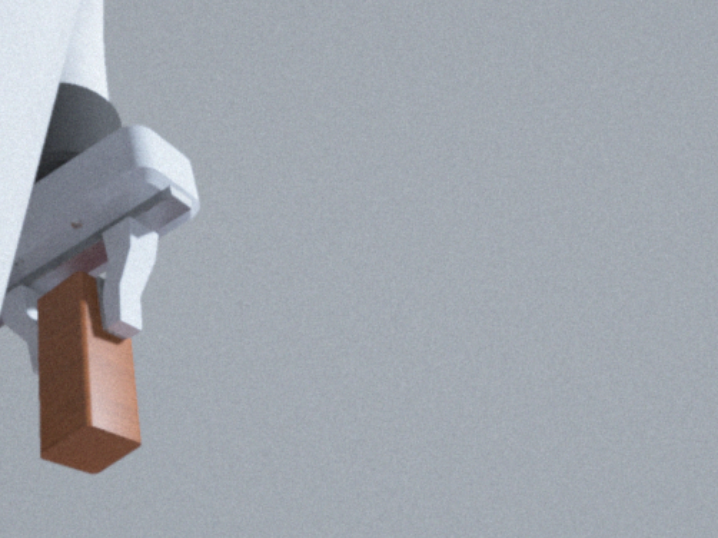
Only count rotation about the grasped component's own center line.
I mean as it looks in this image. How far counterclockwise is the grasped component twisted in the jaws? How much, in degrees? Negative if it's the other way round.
5
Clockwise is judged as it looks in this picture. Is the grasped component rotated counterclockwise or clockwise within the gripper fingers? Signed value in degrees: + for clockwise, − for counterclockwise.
-5
